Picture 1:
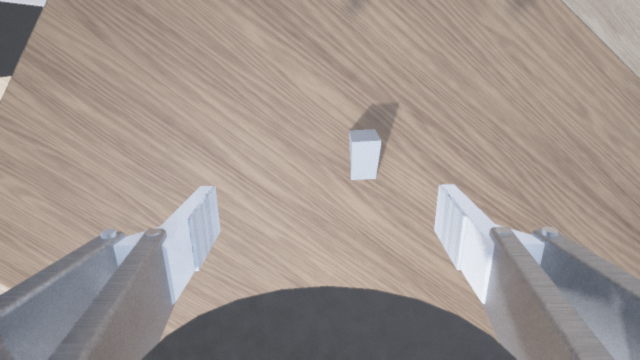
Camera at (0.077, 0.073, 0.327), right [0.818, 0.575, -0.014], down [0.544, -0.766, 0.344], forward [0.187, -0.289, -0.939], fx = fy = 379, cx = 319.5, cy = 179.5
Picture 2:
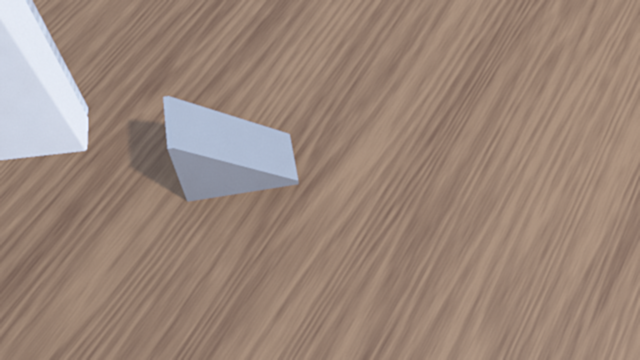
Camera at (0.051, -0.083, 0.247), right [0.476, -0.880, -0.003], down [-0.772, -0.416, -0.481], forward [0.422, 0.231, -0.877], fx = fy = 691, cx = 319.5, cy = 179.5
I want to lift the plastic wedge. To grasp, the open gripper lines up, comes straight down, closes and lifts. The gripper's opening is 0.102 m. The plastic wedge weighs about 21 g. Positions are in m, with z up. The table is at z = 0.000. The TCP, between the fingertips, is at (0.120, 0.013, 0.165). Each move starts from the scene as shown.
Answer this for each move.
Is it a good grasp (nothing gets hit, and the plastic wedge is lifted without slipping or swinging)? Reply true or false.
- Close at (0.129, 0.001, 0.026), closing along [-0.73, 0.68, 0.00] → false
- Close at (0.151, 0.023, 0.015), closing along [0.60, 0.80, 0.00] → true
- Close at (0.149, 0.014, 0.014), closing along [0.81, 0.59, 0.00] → true
